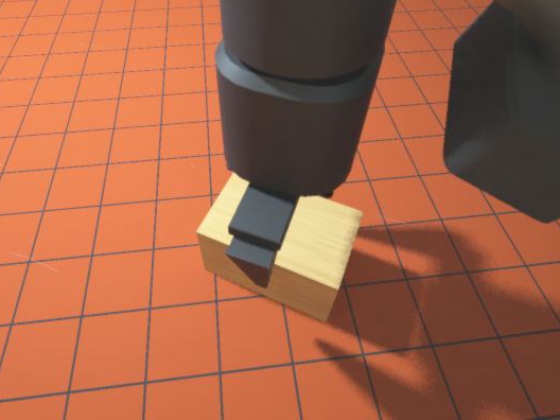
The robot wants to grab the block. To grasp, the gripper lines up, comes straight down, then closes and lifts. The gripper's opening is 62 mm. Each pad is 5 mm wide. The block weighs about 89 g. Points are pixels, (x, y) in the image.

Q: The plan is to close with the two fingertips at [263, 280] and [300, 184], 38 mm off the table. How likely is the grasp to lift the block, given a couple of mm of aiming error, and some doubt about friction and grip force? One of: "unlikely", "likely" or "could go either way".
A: likely
